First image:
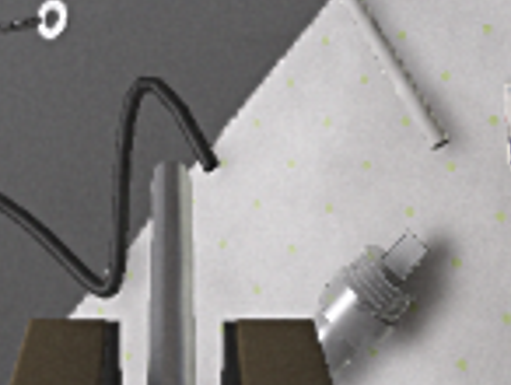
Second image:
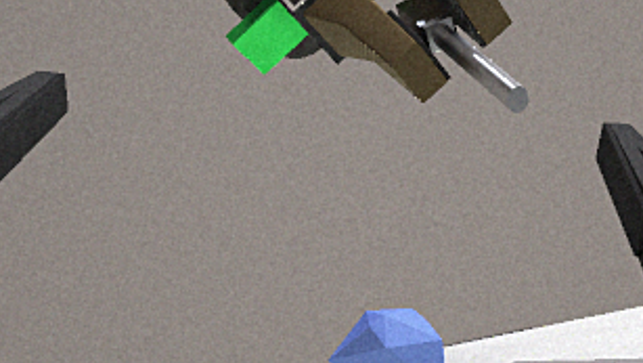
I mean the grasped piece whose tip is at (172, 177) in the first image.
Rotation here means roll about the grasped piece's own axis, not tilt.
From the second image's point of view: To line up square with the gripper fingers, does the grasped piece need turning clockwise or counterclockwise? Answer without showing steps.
Counterclockwise
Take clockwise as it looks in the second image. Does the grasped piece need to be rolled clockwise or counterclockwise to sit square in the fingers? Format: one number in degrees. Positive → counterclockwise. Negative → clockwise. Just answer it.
+20
